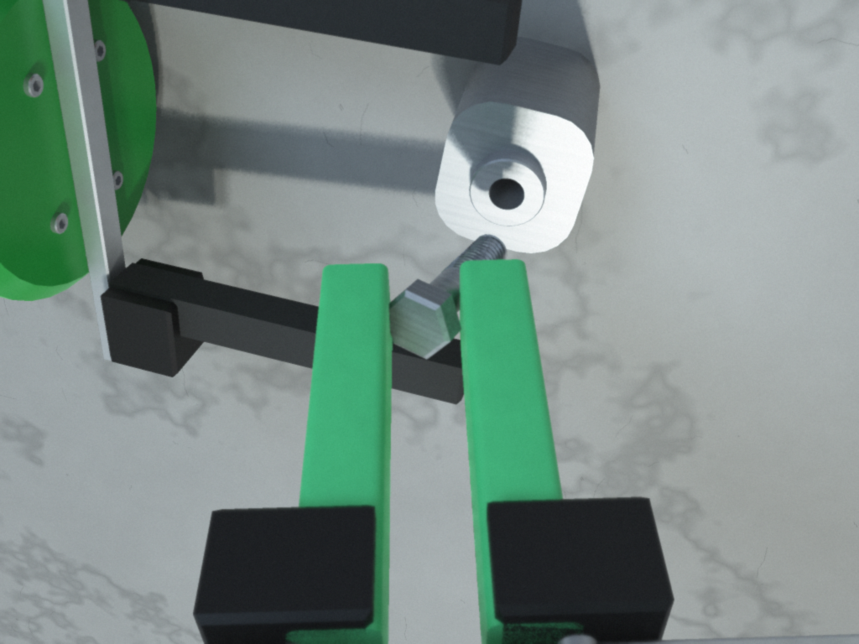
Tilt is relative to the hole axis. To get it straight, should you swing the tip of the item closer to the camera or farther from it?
closer
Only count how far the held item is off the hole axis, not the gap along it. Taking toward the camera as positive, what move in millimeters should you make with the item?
4 mm
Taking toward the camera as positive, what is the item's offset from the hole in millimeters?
-4 mm
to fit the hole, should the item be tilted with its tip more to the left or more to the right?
left
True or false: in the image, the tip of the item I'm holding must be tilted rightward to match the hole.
False
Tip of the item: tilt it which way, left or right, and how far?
17° to the left
